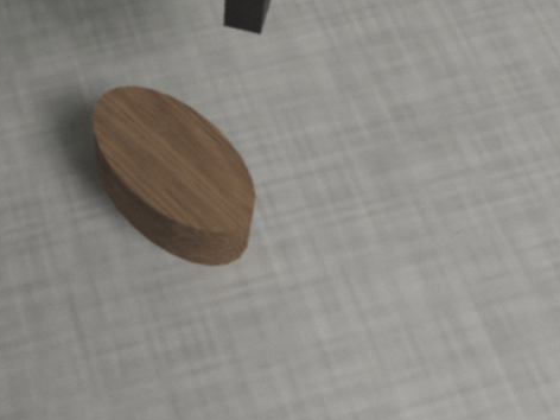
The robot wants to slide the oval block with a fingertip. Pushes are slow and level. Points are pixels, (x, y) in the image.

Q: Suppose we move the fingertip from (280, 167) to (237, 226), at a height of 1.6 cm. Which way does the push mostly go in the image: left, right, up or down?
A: down

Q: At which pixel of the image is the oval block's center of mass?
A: (171, 175)

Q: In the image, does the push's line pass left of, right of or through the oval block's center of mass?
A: Right of it

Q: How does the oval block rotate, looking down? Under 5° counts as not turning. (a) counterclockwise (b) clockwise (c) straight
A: b
